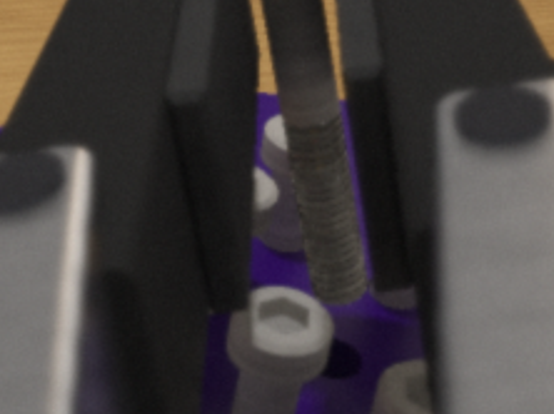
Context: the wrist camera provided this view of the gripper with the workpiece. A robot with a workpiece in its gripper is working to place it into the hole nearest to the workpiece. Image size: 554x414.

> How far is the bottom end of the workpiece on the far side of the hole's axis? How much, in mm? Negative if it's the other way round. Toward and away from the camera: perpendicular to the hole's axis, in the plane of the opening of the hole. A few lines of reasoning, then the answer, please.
Tip at [340, 288], hole at [332, 358]
Gap along the axis ≈ 6.8 mm
Pushed straight in, it lands at [325, 351]
Its miss has a component of 4.8 px further from the camera
Scale that way ≈ 7.49 px/mm
Offset = 4.8 / 7.49 = 0.6 mm
Final answer: 0.6
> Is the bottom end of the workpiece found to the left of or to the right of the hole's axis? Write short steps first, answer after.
Tip at [340, 288], hole at [332, 358]
Gap along the axis ≈ 6.8 mm
Pushed straight in, it lands at [325, 351]
Its miss has a component of 8.1 px to the left
Scale that way ≈ 11.46 px/mm
Offset = 8.1 / 11.46 = 0.7 mm
Final answer: left
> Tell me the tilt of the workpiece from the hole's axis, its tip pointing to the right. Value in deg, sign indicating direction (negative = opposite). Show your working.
Tip at [340, 288]
20 mm back along its center line: [306, 85]
If it were straight, that would be at [387, 85]
The difference has a component of 78.9 px to the left
At about 12.52 px/mm, that's 78.9 / 12.52 = 6.3 mm
Its top leans asin(6.3 / 20) = 18° that way, so its tip points to the right
Final answer: 18
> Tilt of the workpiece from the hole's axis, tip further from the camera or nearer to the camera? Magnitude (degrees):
further, 4°
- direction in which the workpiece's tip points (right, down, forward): [0.14, 0.91, 0.38]
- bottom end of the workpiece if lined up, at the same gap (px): [347, 295]
